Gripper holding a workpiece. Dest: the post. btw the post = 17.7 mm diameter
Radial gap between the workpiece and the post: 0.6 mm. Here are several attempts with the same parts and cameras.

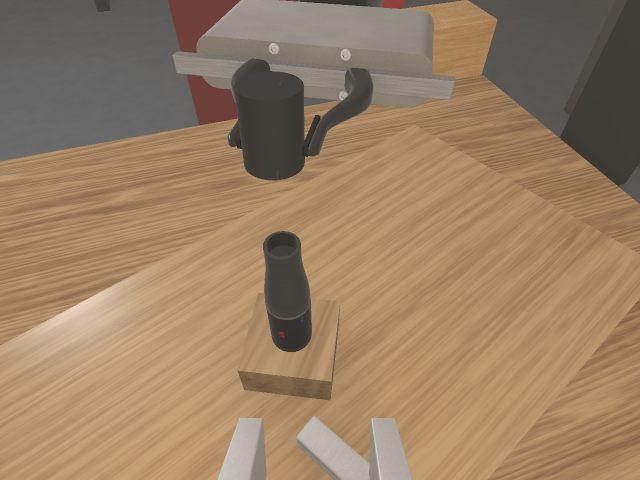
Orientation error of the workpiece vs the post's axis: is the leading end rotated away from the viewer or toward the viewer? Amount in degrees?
Toward, 5 degrees
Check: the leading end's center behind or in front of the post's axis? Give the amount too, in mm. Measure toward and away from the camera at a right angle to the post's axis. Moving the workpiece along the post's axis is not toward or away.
Behind, 3.4 mm
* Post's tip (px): (281, 244)
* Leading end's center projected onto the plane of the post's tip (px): (282, 238)
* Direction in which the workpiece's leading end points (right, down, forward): [-0.02, 0.72, 0.69]

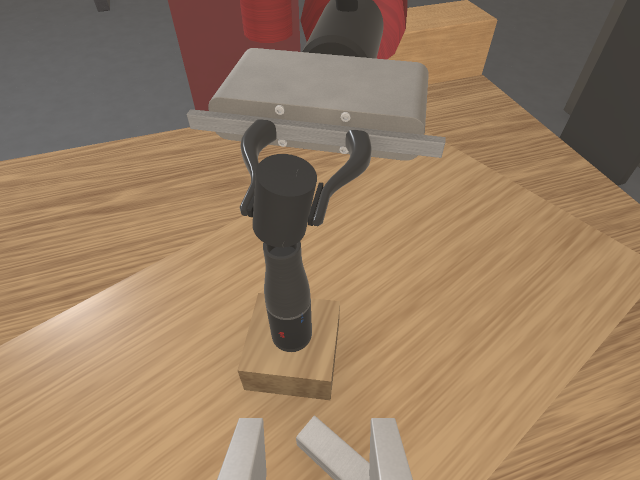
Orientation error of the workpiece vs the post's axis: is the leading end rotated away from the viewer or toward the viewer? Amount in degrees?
Away, 5 degrees
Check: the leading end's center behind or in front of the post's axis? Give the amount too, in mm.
In front, 0.4 mm
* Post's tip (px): (281, 244)
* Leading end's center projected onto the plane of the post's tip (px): (281, 245)
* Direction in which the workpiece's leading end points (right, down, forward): [-0.17, 0.61, 0.77]

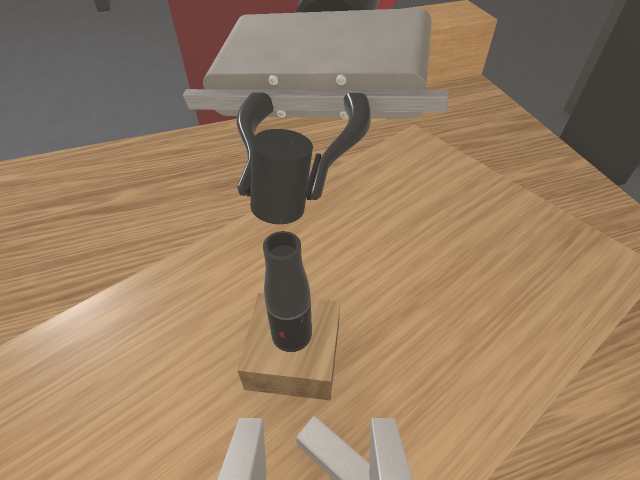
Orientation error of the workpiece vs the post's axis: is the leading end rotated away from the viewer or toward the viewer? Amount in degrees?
Toward, 5 degrees
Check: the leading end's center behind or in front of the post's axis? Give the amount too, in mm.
Behind, 4.5 mm
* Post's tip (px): (281, 244)
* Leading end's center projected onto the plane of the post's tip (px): (280, 237)
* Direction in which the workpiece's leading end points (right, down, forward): [-0.13, 0.73, 0.67]

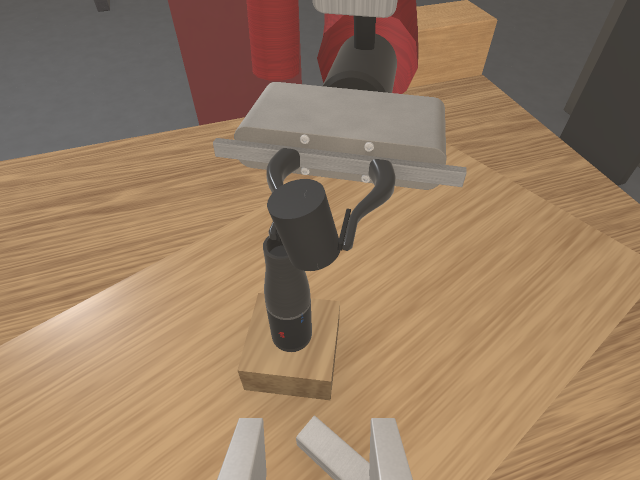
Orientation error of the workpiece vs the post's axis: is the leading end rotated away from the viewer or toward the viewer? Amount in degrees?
Toward, 4 degrees
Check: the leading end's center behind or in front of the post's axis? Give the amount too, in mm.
In front, 9.1 mm
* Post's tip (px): (281, 244)
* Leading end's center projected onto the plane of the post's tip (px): (315, 257)
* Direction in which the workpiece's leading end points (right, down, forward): [0.23, 0.68, 0.70]

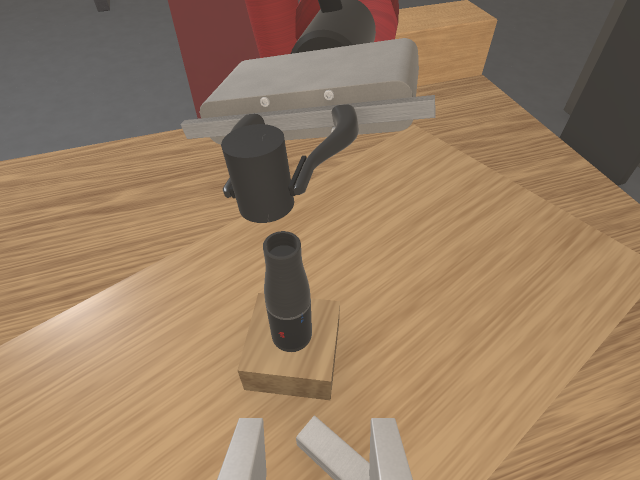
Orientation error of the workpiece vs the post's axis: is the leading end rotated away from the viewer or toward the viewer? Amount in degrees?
Toward, 5 degrees
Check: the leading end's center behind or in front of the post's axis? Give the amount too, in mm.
Behind, 2.2 mm
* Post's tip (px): (281, 244)
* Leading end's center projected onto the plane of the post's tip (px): (271, 242)
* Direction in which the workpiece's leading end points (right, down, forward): [0.08, 0.71, 0.70]

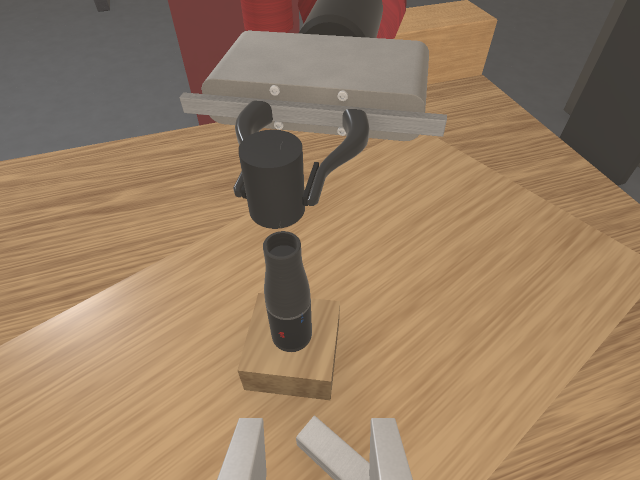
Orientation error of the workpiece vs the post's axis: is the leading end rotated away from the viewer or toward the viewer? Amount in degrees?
0 degrees
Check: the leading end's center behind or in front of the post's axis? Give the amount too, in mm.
Behind, 0.1 mm
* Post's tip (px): (281, 244)
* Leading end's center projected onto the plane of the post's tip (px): (281, 244)
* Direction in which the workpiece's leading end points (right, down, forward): [0.00, 0.66, 0.75]

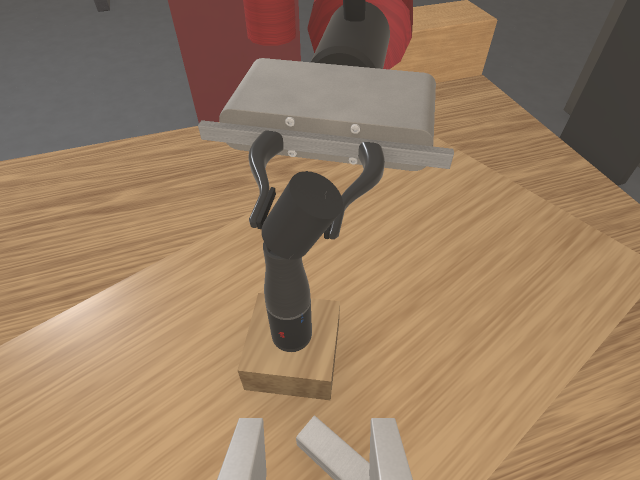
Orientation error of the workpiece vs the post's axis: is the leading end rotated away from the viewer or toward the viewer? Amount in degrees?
Away, 9 degrees
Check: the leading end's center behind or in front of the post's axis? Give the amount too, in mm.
In front, 2.3 mm
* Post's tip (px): (281, 244)
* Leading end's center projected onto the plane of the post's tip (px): (287, 247)
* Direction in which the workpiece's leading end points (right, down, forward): [-0.45, 0.53, 0.72]

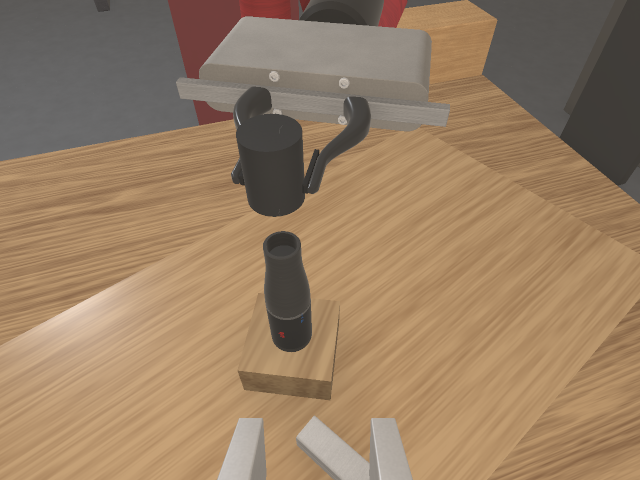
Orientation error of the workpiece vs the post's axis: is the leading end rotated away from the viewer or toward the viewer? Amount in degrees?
0 degrees
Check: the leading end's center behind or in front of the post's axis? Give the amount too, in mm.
0.0 mm
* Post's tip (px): (281, 244)
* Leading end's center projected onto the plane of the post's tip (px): (281, 244)
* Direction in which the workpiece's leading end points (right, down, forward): [0.00, 0.66, 0.75]
